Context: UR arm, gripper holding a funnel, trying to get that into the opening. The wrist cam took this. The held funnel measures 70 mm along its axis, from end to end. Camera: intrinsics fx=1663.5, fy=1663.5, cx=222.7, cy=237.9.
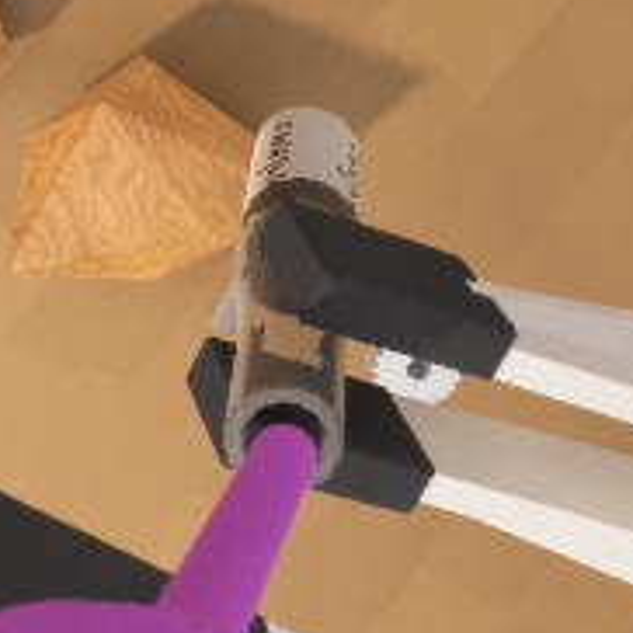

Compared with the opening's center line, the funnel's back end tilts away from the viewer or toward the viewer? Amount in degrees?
0°
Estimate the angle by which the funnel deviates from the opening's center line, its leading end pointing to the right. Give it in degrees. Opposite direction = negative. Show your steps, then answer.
Leading end at (285, 453)
30 mm back along its center line: (212, 597)
If it were straight, that would be at (274, 606)
The difference has a component of 62.0 px to the left
At about 10.89 px/mm, that's 62.0 / 10.89 = 5.7 mm
Its back end leans asin(5.7 / 30) = 11° that way, so its leading end points to the right
Final answer: 11
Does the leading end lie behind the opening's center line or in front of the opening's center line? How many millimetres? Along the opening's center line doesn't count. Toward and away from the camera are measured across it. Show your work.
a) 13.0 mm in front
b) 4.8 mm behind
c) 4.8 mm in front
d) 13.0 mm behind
Leading end at (285, 453), opening at (283, 440)
Gap along the axis ≈ 12.2 mm
Pushed straight in, it lands at (289, 404)
Its miss has a component of 37.2 px toward the viewer
Scale that way ≈ 7.76 px/mm
Offset = 37.2 / 7.76 = 4.8 mm
Final answer: c
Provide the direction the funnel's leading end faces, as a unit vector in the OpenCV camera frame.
[0.26, -0.32, 0.91]
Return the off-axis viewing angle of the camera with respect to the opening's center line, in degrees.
27
